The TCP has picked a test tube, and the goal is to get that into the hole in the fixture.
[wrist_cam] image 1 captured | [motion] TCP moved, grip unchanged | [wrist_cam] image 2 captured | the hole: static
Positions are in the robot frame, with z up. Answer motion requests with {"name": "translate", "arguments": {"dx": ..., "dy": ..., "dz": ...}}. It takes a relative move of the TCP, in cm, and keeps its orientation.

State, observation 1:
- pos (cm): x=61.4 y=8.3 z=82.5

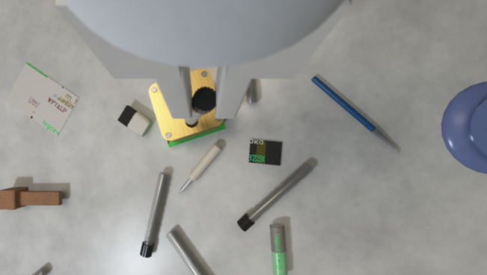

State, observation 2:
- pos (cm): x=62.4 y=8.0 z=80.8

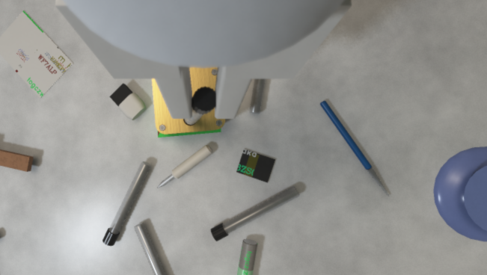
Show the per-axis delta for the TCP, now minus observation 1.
x=1.0 y=-0.3 z=-1.7
